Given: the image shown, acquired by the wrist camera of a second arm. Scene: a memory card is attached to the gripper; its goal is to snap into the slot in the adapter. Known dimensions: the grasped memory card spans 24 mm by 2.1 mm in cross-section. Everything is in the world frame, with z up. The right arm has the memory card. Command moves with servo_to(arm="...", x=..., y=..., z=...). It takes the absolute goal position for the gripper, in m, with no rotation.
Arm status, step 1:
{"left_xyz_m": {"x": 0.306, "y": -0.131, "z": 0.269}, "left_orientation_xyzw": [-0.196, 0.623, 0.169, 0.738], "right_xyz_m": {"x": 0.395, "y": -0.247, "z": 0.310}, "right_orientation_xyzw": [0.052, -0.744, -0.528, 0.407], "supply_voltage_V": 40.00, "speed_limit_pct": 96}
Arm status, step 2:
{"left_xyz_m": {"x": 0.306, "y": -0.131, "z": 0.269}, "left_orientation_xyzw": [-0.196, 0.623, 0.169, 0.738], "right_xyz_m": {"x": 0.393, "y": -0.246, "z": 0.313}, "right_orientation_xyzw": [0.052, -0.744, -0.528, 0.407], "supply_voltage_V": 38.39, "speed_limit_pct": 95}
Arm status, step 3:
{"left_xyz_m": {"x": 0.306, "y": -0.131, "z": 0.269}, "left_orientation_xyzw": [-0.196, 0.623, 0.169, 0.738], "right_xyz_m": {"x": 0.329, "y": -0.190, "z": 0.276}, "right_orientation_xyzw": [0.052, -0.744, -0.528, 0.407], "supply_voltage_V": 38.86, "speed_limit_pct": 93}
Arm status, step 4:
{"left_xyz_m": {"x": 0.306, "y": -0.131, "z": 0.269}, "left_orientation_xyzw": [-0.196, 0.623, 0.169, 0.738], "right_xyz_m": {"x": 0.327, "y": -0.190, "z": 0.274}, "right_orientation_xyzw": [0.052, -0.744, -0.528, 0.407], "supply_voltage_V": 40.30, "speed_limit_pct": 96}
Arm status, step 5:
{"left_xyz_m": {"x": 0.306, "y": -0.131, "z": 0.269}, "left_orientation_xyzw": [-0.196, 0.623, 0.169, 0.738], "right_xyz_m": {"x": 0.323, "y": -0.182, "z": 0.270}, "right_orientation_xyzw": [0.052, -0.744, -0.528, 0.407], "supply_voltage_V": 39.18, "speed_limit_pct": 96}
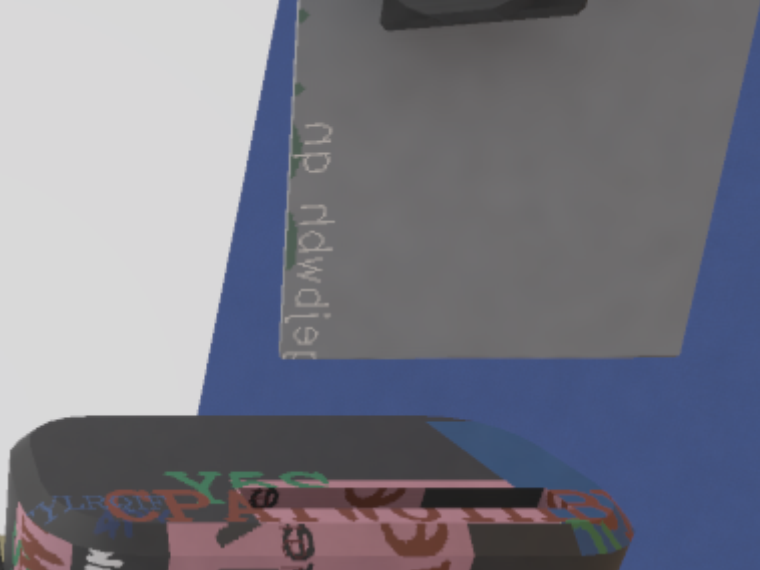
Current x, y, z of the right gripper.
{"x": 0.323, "y": -0.182, "z": 0.270}
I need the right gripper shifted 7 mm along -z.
servo_to(arm="right", x=0.323, y=-0.182, z=0.263)
